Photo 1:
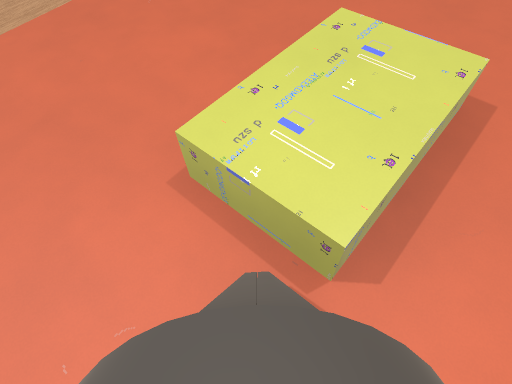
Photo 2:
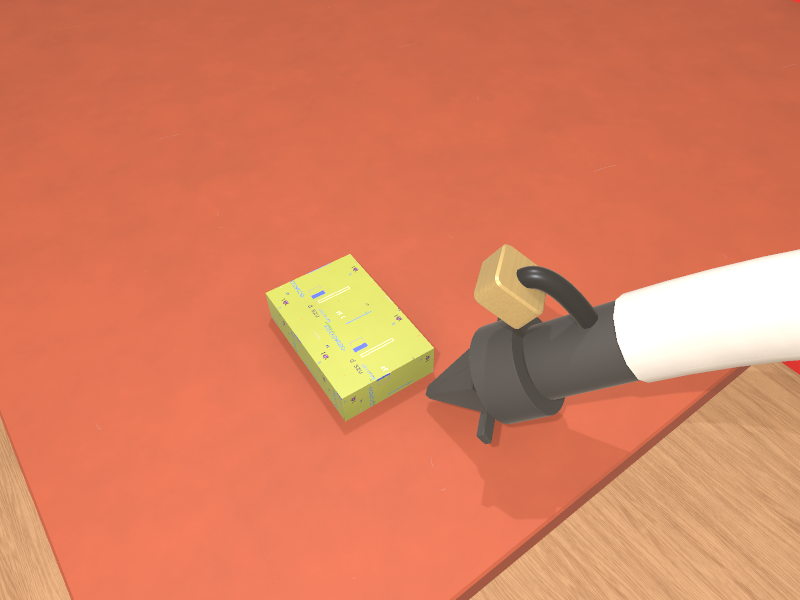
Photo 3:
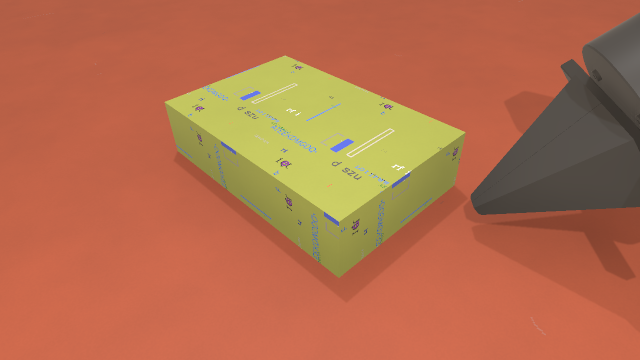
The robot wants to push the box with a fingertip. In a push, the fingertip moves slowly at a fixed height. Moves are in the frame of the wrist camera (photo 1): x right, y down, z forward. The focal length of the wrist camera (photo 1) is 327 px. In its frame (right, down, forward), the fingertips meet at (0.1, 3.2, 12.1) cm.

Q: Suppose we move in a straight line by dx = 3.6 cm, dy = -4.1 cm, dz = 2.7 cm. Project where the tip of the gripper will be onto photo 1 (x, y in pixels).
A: (336, 170)

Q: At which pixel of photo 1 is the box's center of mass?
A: (337, 119)

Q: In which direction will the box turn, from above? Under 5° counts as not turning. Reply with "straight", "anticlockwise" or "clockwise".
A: anticlockwise

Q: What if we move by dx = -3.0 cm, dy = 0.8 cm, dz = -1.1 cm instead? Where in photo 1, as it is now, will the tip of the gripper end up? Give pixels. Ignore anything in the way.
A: (169, 309)

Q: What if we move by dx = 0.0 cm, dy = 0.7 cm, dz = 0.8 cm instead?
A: (257, 288)

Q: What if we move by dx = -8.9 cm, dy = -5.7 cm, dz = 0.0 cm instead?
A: (18, 123)

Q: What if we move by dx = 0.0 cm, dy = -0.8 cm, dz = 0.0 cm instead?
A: (257, 255)
